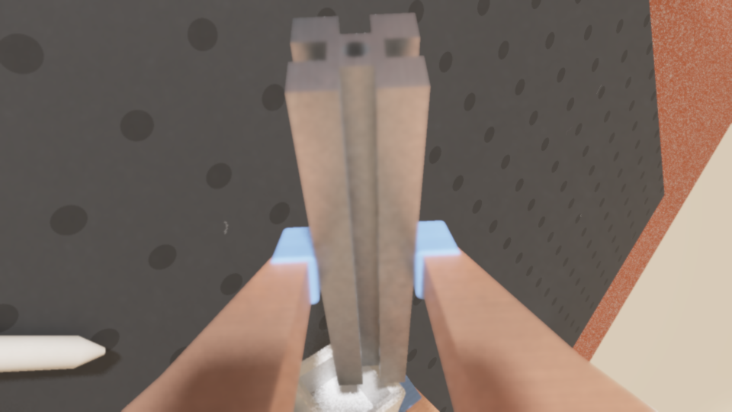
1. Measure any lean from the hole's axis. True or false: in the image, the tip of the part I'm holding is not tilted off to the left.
True

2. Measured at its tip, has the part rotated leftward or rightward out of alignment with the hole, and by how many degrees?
Rightward, 8°

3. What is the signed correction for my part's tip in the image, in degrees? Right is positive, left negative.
-8°

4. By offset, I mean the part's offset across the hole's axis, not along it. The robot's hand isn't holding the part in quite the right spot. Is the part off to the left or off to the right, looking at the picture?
It's off to the right.

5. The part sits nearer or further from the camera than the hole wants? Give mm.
Further, 5.9 mm.

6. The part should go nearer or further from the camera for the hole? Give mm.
Nearer, 5.9 mm.

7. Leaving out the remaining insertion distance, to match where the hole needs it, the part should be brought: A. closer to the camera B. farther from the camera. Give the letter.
A

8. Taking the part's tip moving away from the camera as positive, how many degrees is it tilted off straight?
8°
